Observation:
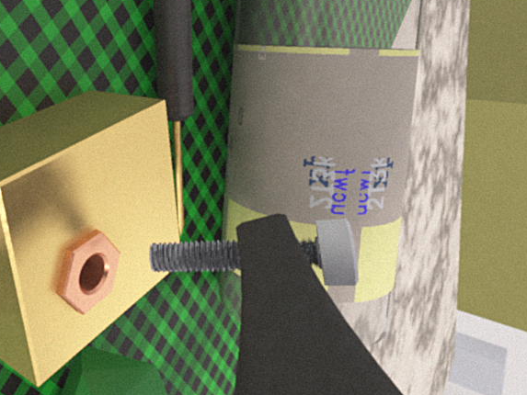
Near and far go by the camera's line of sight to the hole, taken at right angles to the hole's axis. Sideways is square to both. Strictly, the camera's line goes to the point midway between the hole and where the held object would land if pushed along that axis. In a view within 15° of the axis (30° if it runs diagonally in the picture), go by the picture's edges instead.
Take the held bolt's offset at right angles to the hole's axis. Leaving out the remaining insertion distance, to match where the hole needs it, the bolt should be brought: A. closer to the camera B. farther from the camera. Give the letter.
A
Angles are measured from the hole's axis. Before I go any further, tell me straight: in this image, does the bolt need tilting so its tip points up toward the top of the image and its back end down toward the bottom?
Yes
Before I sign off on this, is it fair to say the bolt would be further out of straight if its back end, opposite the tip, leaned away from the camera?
Yes
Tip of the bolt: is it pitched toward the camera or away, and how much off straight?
Toward, 16°
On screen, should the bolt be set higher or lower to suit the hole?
lower
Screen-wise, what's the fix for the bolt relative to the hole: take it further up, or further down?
Take it further down on the screen.
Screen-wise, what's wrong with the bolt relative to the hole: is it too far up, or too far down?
It's too far up on the screen.
